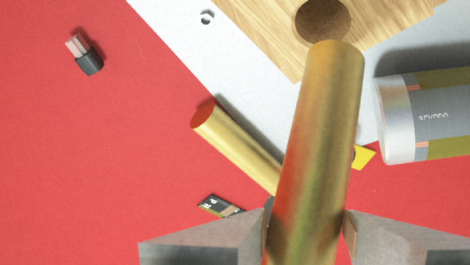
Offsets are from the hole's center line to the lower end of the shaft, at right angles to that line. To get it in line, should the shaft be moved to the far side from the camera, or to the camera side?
To the camera side, 8 mm.
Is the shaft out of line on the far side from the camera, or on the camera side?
On the far side from the camera, 8 mm.
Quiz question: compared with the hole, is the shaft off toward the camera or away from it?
Away from it
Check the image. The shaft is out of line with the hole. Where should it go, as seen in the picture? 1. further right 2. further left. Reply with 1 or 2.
2
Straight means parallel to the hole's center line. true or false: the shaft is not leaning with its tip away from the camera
true
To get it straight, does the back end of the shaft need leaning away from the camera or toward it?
Toward the camera
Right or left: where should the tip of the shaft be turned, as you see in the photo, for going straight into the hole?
left
